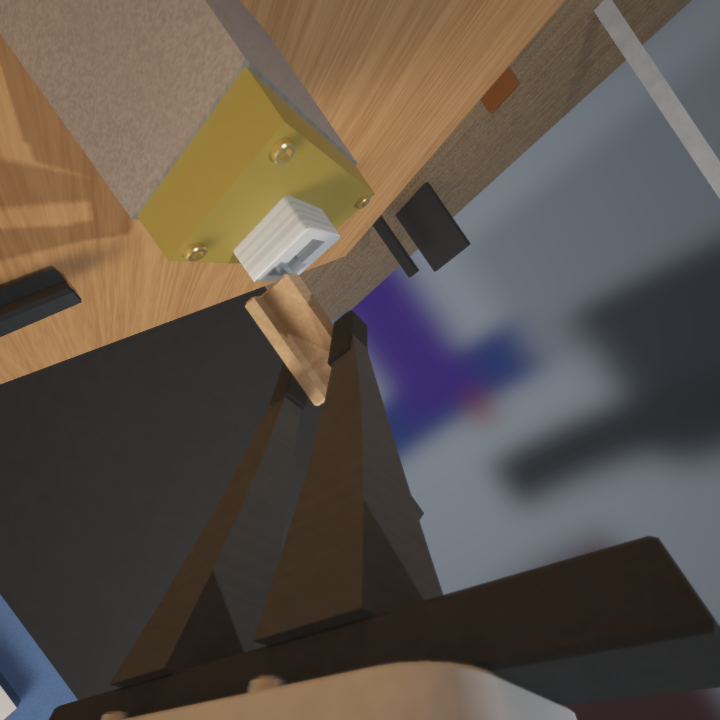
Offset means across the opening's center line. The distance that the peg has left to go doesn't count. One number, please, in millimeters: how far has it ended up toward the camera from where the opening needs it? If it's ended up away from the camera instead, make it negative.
+3.8 mm

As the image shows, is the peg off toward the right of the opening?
No
